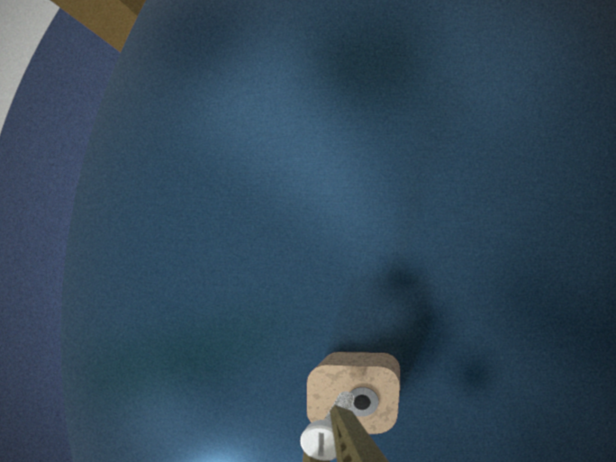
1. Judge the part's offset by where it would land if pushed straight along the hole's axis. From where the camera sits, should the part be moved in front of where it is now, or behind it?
behind
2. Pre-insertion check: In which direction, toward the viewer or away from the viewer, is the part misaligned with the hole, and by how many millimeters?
Toward the viewer, 2 mm
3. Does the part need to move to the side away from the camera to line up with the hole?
Yes
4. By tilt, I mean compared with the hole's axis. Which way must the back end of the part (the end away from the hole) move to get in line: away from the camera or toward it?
Toward it
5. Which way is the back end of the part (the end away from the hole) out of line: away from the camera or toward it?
Away from the camera
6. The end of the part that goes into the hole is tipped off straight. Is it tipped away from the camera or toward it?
toward
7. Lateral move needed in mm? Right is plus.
8 mm
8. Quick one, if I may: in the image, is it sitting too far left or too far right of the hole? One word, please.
left
